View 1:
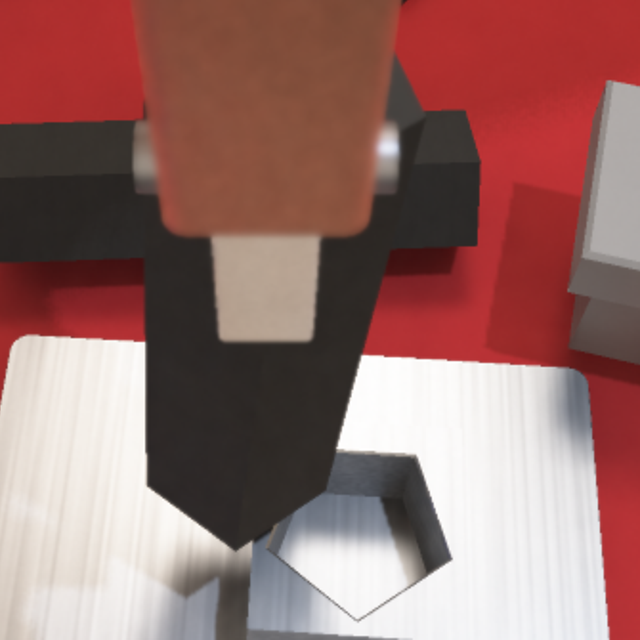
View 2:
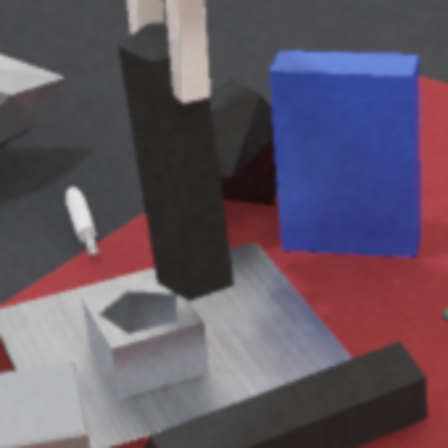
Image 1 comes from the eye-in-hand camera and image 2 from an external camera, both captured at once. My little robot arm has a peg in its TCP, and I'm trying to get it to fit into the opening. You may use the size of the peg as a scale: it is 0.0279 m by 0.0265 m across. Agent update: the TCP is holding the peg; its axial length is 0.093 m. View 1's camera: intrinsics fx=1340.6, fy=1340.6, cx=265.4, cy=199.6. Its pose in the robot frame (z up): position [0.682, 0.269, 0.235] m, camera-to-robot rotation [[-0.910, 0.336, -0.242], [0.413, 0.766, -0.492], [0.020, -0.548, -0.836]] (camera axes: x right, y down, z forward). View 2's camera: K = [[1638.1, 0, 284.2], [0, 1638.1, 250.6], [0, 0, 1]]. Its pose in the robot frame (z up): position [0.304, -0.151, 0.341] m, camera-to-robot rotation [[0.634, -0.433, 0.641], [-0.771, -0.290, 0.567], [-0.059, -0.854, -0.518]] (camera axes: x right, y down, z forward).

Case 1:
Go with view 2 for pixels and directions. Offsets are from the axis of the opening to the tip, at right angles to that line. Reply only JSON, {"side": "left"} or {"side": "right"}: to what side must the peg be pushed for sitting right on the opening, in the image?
{"side": "left"}
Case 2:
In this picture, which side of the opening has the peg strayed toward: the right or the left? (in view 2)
It has strayed toward the right.
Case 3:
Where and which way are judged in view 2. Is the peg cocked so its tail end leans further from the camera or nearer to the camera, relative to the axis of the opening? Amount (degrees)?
2.7° nearer
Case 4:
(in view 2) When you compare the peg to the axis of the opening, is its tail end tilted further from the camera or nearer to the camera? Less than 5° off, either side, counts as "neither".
neither
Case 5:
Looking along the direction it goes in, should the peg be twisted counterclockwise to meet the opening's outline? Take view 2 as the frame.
No.
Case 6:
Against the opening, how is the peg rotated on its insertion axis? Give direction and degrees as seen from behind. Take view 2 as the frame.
Anticlockwise 3.3°
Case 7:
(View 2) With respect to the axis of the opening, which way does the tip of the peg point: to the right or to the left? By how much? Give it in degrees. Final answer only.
2.1° right
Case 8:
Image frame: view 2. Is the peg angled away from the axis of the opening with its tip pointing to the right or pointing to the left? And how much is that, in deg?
2.1° right
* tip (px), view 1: (236, 461)
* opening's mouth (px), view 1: (359, 524)
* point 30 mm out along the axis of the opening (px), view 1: (376, 451)
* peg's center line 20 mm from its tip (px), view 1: (243, 403)
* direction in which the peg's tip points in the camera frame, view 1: [-0.07, 0.57, 0.82]
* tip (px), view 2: (198, 277)
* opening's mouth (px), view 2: (142, 309)
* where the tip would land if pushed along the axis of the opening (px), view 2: (200, 302)
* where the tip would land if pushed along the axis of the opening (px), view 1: (236, 485)
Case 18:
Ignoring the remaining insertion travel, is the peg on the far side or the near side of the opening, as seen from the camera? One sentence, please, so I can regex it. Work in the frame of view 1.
It is on the far side.
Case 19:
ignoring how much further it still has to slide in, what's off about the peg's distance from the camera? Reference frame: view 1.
it's too far
